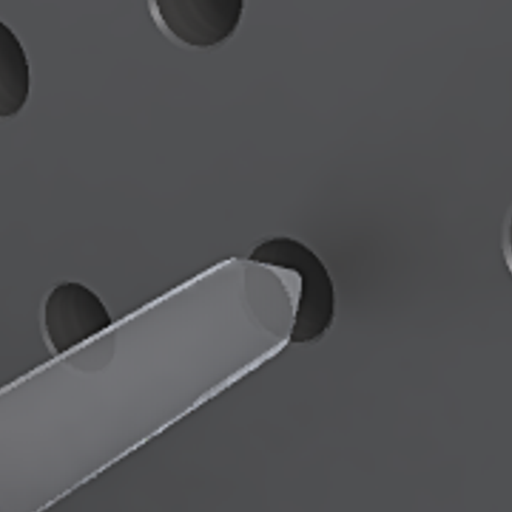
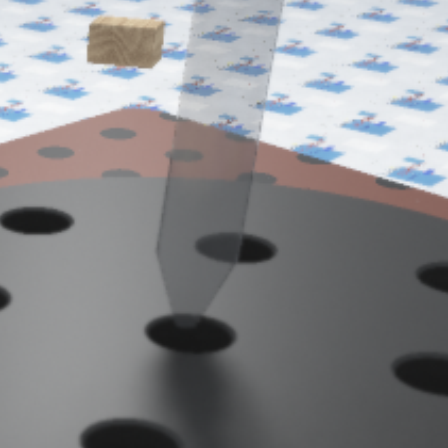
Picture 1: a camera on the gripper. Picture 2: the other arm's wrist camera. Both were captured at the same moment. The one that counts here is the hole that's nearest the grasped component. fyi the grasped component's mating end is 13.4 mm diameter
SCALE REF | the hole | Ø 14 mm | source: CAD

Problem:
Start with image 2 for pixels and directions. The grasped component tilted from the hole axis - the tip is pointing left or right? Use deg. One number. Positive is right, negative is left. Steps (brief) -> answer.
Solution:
Tip at [185, 325]
30 mm back along its center line: [214, 146]
If it were straight, that would be at [207, 153]
The difference has a component of 6.6 px right
At about 6.43 px/mm, that's 6.6 / 6.43 = 1.0 mm
Its rear end leans asin(1.0 / 30) = 2° that way, so its tip points left
So: -2
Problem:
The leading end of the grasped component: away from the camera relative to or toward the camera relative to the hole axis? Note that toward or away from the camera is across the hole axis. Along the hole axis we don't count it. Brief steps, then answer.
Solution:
Image 2: tip at [185, 325], hole at [190, 333]
Image 1: tip at [289, 282], hole at [284, 292]
Let g be the gap along the axis, d the offset away from image 2's camera, and s the offset to the right in image 2
s ≈ -1.0 mm
In image 2 it looks 1.3 mm out along the axis: 0.9 g + 0.43 d = 1.3
In image 1 it looks -1.2 mm out along the axis: 0.68 g - 0.73 d + 0.05 s = -1.2
Solving: g = 0.5 mm, d = 2.0 mm
So: Away
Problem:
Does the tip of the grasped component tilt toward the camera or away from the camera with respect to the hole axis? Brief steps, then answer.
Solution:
If it were straight, the grasped component would be seen about 65° from end-on
It's seen about 75° from end-on
Its rear end leans 75 - 65 = 10° away from the camera, so its tip points toward the camera
So: Toward
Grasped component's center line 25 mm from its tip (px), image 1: [190, 344]
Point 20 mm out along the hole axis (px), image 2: [205, 221]
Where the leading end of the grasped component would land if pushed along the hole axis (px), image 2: [184, 327]
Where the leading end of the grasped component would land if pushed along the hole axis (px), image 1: [292, 281]
